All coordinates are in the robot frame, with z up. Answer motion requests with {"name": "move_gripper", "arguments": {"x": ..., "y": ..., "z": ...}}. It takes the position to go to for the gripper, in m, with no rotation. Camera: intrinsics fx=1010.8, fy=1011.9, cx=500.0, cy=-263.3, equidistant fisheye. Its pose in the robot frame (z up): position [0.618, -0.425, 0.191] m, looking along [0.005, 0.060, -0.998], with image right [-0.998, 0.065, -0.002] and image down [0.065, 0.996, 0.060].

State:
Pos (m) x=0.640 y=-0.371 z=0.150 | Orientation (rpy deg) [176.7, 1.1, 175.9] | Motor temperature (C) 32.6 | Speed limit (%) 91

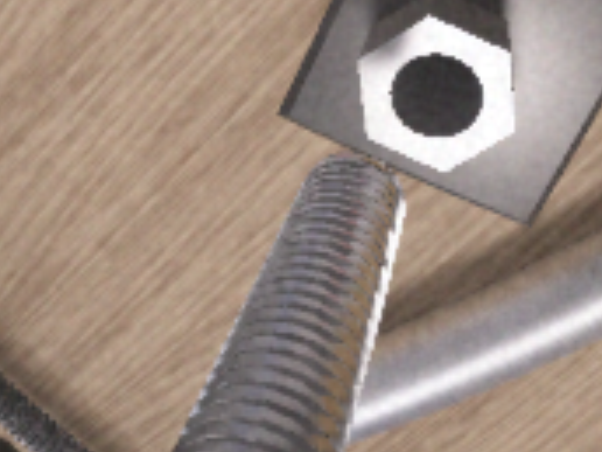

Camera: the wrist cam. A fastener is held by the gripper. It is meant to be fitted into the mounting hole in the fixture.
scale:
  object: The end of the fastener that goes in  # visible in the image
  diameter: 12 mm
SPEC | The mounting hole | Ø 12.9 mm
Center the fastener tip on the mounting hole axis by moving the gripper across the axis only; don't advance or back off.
{"name": "move_gripper", "arguments": {"x": 0.632, "y": -0.372, "z": 0.150}}
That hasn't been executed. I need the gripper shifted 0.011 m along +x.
{"name": "move_gripper", "arguments": {"x": 0.651, "y": -0.371, "z": 0.150}}
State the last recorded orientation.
[176.7, 1.1, 175.9]
